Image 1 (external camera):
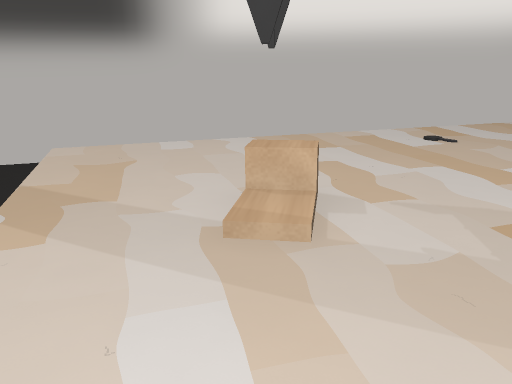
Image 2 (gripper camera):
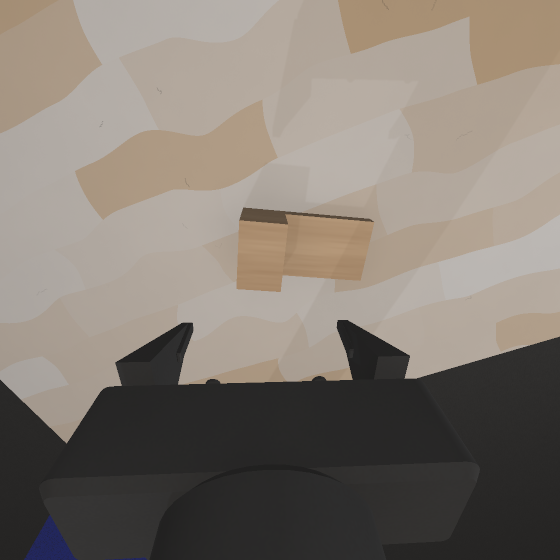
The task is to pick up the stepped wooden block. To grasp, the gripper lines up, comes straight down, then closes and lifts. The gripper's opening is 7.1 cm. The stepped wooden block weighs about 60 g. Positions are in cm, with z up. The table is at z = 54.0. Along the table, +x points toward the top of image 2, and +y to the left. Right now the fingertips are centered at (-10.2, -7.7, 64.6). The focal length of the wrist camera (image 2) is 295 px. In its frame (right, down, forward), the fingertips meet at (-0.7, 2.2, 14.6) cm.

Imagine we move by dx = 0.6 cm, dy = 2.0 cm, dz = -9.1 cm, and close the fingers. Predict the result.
It's held firmly, and lifts cleanly.
